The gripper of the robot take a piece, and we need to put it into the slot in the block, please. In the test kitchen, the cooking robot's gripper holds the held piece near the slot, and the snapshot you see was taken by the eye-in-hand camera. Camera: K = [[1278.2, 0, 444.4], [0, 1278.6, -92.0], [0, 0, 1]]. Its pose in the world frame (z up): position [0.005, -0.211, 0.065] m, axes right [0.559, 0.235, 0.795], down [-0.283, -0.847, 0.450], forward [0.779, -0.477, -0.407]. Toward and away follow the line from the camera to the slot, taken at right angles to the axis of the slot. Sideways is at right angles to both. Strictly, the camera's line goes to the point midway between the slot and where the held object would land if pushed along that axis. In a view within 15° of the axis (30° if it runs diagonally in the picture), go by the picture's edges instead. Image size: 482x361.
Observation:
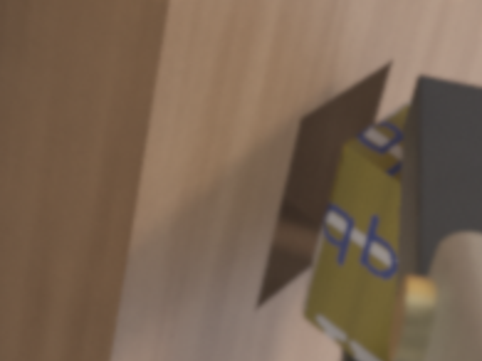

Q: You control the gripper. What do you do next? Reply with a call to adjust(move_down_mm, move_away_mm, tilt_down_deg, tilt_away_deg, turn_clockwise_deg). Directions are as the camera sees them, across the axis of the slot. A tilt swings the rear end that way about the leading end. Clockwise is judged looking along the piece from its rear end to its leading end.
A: adjust(0.3, 0.3, 0, 0, 0)

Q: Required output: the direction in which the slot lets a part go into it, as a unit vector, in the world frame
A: [0.00, 0.00, -1.00]

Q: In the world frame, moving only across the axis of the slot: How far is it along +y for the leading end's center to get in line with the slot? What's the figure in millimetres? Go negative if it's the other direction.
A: -0.4

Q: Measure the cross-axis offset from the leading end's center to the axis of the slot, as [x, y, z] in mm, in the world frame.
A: [0.0, -0.4, 0.0]

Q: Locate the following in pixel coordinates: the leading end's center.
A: (353, 202)

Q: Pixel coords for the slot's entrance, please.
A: (323, 185)

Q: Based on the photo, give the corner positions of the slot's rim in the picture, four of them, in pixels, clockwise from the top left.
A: (300, 118), (393, 59), (343, 242), (254, 311)

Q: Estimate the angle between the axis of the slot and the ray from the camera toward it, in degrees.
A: 68°

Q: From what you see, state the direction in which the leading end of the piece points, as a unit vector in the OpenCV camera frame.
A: [-0.79, -0.45, 0.41]

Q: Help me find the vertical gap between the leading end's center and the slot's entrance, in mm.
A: 3.5 mm

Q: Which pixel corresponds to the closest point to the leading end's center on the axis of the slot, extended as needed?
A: (352, 206)

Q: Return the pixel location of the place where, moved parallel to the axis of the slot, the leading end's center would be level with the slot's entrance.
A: (324, 182)
